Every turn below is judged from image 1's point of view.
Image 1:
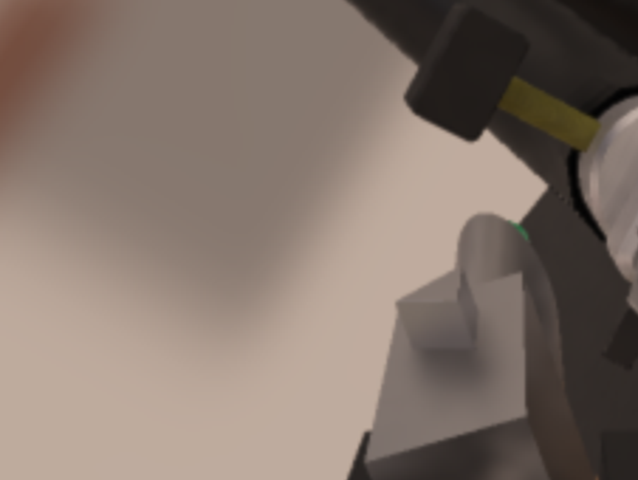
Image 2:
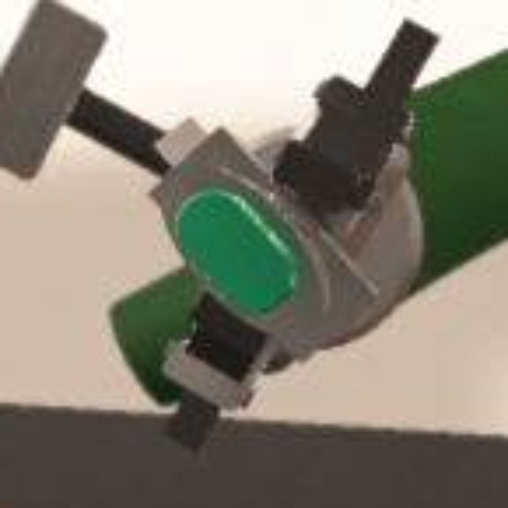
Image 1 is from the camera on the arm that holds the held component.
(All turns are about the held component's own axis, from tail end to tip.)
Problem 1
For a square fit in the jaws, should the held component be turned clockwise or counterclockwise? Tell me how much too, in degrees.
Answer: clockwise, 18.1 degrees

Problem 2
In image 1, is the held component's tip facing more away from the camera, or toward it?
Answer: away
